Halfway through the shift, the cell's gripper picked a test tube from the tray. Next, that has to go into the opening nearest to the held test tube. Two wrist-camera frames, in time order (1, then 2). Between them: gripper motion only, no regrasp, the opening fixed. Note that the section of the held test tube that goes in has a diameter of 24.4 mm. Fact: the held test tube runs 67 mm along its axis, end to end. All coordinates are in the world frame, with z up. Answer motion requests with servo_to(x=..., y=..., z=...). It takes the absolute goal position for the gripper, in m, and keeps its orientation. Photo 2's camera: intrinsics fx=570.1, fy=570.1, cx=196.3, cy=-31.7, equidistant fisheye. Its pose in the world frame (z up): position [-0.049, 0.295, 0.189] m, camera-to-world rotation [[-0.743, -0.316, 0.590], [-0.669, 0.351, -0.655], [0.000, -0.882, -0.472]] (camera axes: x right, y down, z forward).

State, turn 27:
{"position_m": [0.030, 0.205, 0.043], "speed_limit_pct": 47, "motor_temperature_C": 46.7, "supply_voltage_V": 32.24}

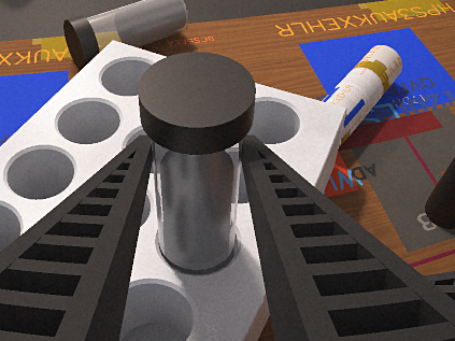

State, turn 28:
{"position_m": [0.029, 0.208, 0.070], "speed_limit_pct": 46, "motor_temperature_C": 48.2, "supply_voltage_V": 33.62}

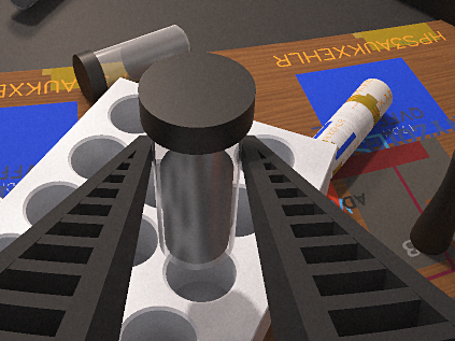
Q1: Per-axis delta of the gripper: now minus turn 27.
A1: [-0.001, 0.003, 0.027]
